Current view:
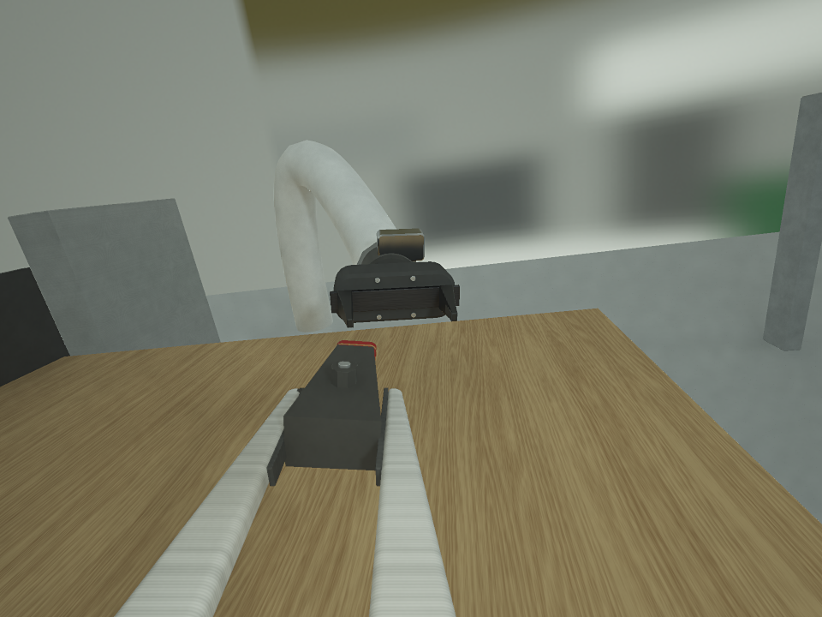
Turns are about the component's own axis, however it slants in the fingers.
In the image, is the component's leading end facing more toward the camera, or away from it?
away
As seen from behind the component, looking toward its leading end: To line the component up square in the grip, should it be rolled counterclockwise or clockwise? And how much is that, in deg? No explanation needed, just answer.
counterclockwise, 4.1 deg
